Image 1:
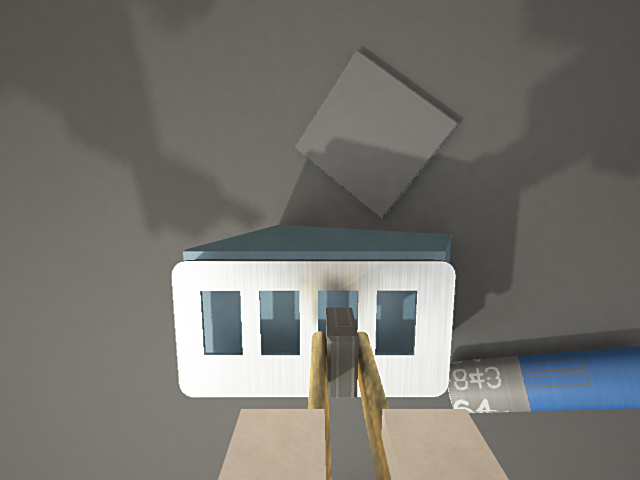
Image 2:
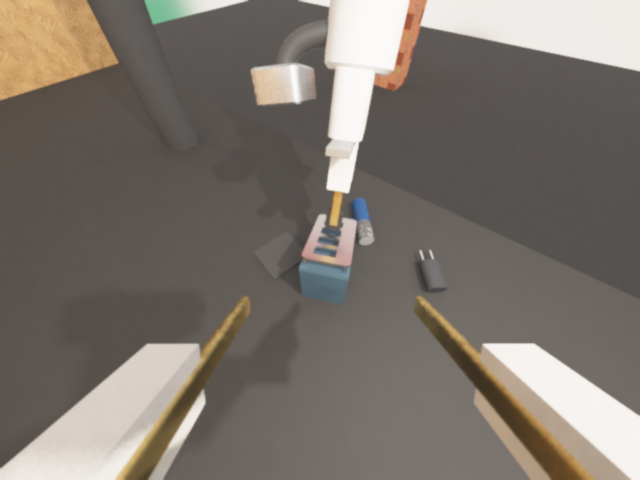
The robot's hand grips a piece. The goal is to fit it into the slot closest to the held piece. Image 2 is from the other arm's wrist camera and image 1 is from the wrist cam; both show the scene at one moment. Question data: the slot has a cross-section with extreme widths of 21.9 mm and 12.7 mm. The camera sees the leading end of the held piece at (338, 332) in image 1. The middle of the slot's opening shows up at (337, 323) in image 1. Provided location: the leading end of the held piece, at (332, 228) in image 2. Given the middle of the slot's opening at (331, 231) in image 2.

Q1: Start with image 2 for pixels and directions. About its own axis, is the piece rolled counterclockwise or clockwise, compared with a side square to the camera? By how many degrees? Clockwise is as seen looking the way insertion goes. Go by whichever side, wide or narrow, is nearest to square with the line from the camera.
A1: Unclear from this view: probably between 24 degrees clockwise and 5 degrees counterclockwise. A closer look or another angle would help.

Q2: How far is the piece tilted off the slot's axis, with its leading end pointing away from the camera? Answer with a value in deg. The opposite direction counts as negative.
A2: 0
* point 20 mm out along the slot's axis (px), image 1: (341, 353)
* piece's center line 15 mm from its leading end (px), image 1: (341, 356)
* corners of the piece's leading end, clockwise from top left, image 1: (328, 309), (348, 309), (347, 355), (328, 355)
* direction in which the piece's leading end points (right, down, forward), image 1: [0.00, -0.18, 0.98]
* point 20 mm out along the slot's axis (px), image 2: (333, 215)
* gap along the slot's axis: 4.6 mm
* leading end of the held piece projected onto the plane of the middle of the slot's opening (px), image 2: (332, 232)
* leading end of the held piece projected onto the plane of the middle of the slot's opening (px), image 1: (337, 326)
